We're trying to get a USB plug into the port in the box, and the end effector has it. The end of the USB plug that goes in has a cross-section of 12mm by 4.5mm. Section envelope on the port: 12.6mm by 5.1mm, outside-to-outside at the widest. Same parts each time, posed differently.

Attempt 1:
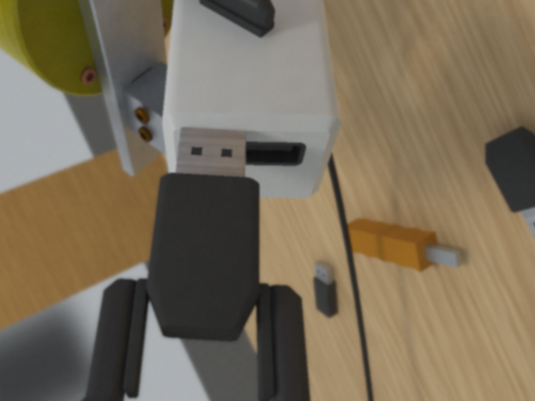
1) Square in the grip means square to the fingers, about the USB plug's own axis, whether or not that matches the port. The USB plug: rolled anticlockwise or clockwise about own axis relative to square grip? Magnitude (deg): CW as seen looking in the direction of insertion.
0.0 deg
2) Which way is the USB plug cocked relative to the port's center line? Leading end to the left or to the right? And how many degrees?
right, 1.5 deg
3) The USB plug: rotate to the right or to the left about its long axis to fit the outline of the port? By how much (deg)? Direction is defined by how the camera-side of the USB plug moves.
left, 2.0 deg
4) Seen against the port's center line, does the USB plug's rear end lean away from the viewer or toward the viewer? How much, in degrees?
toward, 0.2 deg
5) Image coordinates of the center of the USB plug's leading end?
[212, 136]
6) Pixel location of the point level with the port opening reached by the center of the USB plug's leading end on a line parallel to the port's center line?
[212, 134]
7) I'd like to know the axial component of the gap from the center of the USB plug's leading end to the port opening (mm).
0.3 mm

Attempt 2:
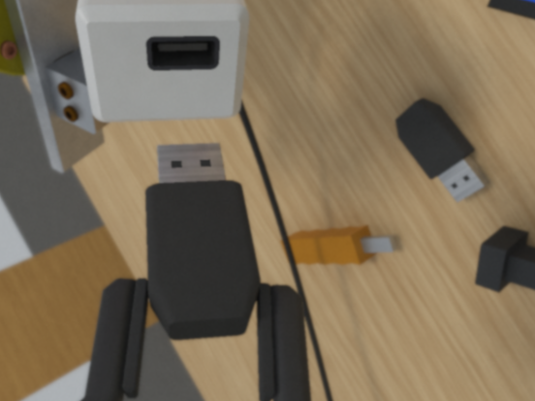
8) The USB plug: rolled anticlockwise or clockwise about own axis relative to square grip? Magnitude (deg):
clockwise, 0.4 deg
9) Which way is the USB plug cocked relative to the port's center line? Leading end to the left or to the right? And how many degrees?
right, 0.6 deg
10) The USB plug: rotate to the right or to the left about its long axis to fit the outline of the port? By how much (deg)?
0.0 deg
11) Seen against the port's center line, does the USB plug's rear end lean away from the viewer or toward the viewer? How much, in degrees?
away, 3.1 deg
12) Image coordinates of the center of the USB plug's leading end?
[188, 152]
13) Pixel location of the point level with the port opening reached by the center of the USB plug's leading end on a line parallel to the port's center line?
[182, 101]
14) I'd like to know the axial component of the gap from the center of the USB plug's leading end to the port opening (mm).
17.3 mm

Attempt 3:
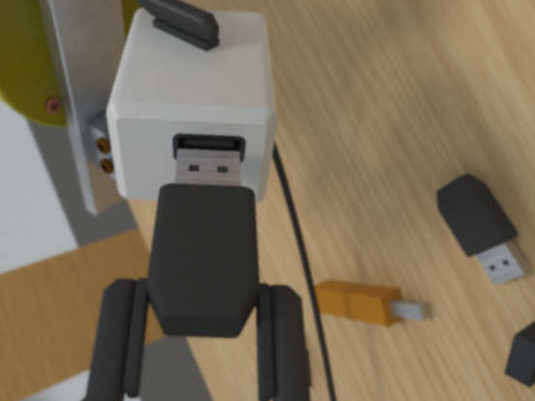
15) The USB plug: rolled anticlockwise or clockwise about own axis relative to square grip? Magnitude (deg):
0.0 deg
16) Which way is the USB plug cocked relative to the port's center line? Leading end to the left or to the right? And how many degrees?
0.0 deg
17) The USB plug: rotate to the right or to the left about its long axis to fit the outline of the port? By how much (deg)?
0.0 deg
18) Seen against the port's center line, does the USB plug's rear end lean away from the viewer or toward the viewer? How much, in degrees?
0.0 deg
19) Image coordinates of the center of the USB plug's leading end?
[208, 158]
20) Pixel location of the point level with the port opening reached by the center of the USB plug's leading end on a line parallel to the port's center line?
[209, 149]
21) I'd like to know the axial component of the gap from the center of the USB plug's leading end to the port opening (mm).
3.0 mm

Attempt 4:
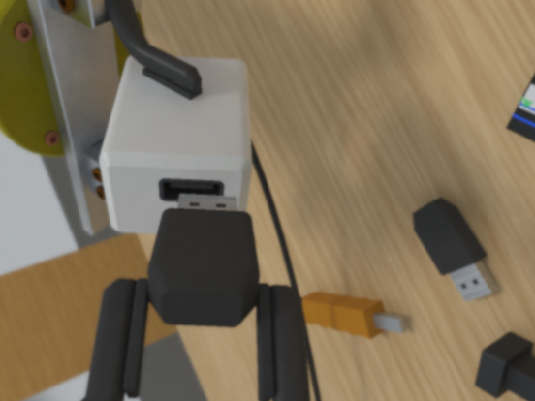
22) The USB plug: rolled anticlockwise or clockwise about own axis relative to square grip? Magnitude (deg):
clockwise, 0.1 deg
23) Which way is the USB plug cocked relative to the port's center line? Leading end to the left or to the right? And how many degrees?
right, 0.9 deg
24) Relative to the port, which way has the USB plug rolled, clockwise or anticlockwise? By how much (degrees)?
0.0 deg
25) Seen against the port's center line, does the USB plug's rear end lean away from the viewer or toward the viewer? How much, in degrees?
toward, 21.5 deg
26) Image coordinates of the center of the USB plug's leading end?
[207, 204]
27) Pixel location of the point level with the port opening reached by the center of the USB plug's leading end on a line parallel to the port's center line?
[208, 185]
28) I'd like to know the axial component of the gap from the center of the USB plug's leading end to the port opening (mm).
6.1 mm

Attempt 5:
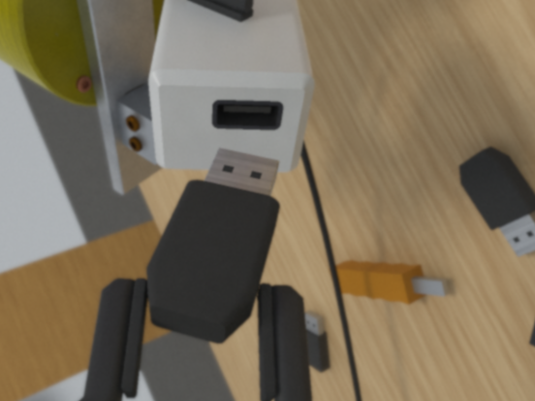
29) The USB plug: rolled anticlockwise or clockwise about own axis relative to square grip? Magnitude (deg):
0.0 deg
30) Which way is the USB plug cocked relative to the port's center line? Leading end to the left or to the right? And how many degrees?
right, 14.9 deg
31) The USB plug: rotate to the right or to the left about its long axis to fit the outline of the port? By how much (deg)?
left, 1.2 deg
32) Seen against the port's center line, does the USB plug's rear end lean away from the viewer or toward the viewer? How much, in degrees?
toward, 1.9 deg
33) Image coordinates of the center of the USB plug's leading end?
[248, 162]
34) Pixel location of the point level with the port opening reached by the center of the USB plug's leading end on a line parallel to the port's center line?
[246, 125]
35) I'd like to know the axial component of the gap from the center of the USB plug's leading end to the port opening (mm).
11.9 mm

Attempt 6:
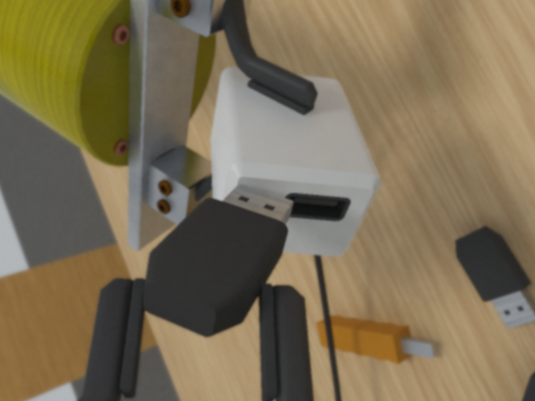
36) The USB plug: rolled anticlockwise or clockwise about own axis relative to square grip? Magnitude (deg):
clockwise, 5.5 deg
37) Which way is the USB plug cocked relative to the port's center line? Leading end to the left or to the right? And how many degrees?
right, 20.4 deg
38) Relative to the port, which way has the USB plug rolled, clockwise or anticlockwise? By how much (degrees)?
anticlockwise, 2.6 deg
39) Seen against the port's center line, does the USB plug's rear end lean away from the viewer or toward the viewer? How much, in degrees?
toward, 21.0 deg
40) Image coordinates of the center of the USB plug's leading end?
[263, 201]
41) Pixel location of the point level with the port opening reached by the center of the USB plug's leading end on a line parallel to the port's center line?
[262, 191]
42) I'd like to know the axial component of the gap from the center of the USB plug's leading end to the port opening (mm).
3.1 mm

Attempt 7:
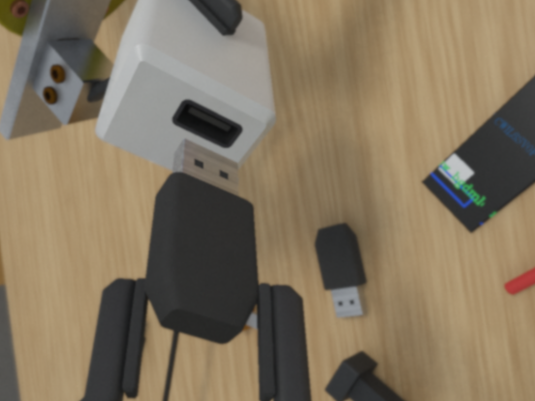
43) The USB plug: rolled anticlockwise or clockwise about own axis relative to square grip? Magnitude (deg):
clockwise, 27.5 deg
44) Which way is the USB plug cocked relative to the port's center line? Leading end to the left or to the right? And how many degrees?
left, 0.4 deg
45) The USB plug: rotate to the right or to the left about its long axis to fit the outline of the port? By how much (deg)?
0.0 deg
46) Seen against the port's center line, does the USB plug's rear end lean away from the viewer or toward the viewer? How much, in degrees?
away, 0.2 deg
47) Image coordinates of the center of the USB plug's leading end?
[206, 157]
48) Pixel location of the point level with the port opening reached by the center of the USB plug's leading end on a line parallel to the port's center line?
[207, 124]
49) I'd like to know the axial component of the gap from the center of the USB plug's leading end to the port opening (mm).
10.9 mm

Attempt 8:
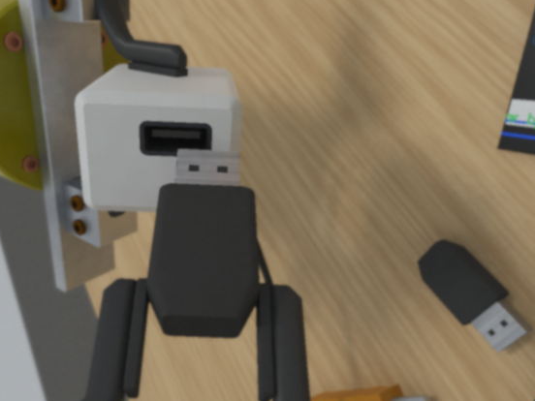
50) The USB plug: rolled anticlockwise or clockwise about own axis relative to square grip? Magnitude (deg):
0.0 deg
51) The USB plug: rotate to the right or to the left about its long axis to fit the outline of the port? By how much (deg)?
0.0 deg
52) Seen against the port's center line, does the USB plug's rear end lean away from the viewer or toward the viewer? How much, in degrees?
away, 21.8 deg
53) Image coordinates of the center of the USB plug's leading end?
[208, 158]
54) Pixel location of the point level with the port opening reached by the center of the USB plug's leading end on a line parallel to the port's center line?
[208, 153]
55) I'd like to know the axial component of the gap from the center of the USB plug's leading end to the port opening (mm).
3.6 mm
